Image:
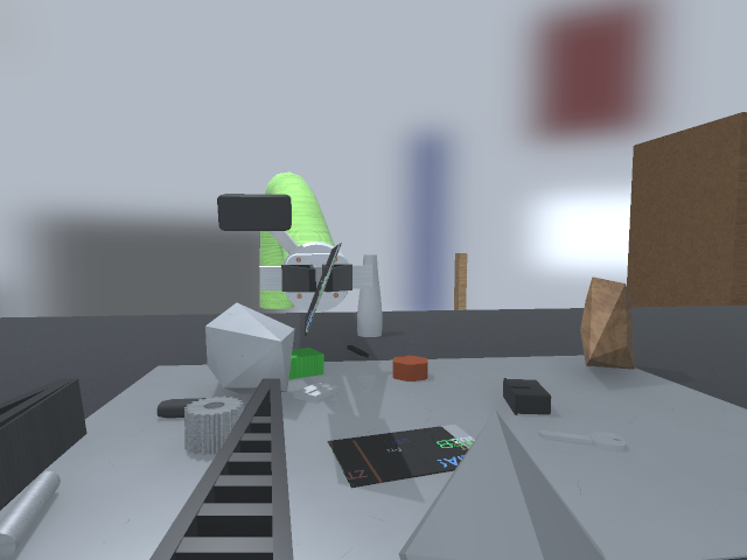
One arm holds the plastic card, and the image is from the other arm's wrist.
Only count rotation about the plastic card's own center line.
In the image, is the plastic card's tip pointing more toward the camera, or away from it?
Toward
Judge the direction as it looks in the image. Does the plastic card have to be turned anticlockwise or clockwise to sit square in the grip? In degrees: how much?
Anticlockwise, 22°
